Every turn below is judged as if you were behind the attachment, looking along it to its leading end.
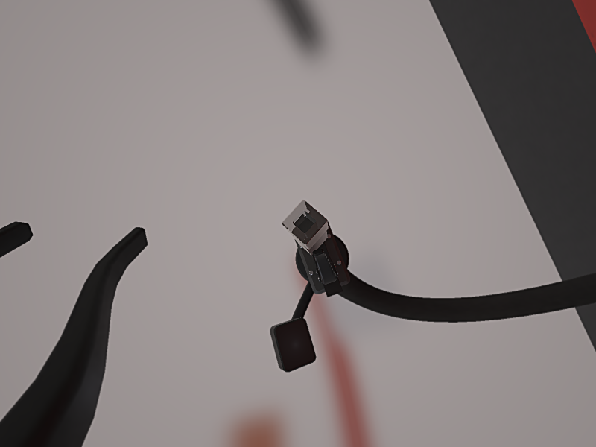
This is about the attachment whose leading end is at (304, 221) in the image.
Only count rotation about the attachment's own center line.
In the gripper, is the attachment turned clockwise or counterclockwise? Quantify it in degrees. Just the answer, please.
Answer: clockwise, 27.8 degrees
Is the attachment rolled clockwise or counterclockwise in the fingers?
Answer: clockwise
